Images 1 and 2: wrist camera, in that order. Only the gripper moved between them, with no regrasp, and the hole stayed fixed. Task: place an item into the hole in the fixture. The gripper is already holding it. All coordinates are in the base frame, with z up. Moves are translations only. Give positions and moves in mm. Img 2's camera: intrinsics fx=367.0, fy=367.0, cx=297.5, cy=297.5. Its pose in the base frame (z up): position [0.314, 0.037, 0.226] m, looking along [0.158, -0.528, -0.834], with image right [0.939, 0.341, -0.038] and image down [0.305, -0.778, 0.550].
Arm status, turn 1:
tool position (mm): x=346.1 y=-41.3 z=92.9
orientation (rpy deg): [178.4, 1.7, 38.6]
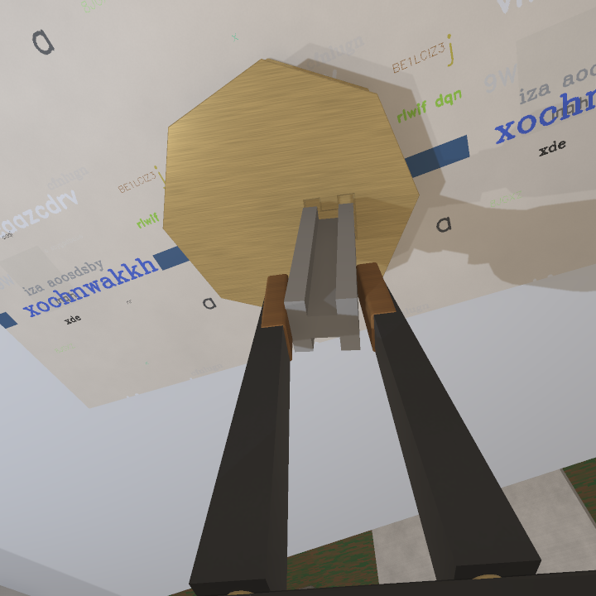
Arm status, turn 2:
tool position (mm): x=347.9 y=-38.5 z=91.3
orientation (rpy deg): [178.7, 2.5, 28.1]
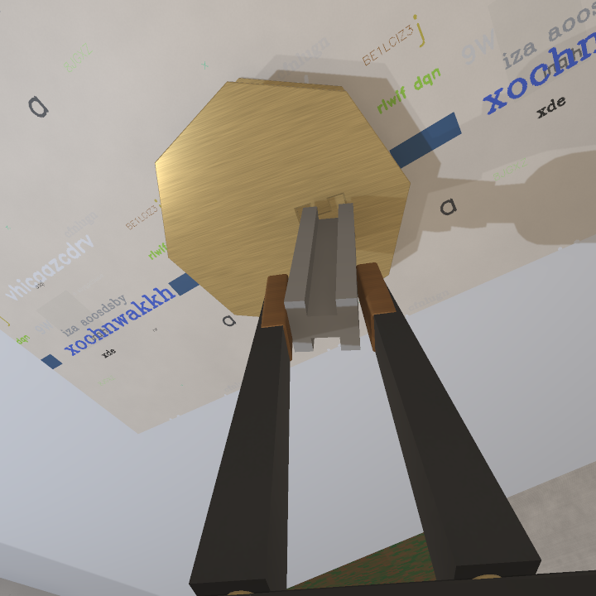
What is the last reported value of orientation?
[178.7, 2.5, 28.1]
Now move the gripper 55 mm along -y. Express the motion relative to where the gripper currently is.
x=0.0 y=-55.0 z=0.0
